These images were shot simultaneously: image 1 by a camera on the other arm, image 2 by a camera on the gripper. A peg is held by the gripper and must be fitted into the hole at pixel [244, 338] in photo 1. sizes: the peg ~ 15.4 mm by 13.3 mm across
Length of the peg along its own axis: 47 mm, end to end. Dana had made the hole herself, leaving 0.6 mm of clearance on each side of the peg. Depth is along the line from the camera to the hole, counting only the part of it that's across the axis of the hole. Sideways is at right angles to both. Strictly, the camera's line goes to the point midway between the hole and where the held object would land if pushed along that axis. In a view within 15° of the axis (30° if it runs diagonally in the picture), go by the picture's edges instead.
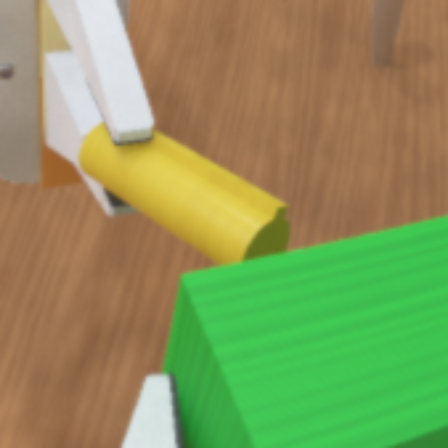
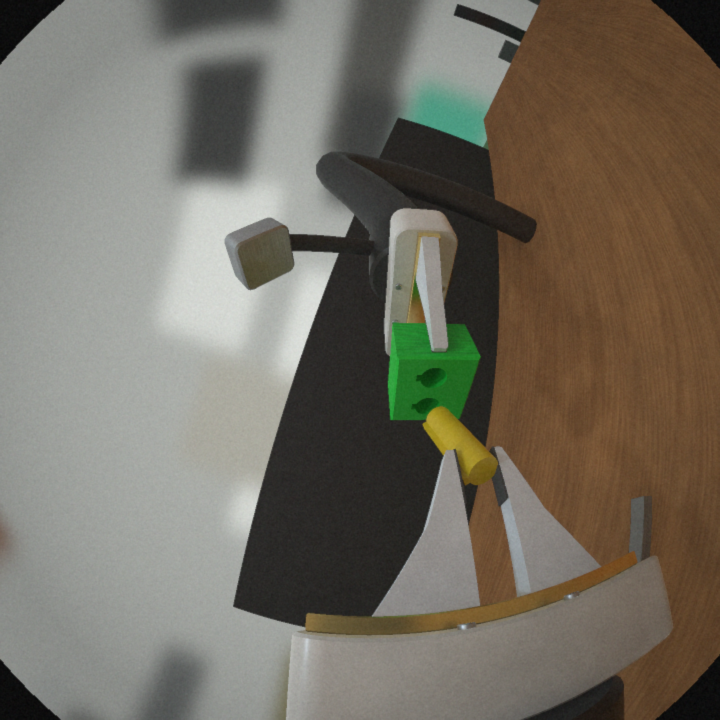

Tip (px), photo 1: (266, 251)
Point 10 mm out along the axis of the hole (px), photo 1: (221, 290)
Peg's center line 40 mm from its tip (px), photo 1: (122, 161)
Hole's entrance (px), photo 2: (433, 378)
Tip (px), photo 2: (438, 418)
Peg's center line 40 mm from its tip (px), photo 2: (476, 462)
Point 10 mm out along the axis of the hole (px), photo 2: (437, 391)
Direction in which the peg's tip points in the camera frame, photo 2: [-0.15, -0.28, 0.95]
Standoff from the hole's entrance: 17.6 mm
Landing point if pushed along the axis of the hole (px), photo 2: (433, 393)
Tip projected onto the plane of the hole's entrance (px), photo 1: (307, 328)

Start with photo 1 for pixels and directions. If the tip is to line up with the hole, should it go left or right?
Left

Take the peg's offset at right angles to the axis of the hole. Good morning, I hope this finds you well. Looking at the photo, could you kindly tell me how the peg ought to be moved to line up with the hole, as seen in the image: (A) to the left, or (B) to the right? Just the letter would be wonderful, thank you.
A

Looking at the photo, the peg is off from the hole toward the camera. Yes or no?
No

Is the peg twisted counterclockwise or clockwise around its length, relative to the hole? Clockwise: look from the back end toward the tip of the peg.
Counterclockwise

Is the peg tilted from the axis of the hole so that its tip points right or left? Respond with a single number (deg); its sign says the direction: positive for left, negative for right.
-25

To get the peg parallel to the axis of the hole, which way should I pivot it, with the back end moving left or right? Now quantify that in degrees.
Right, 25°
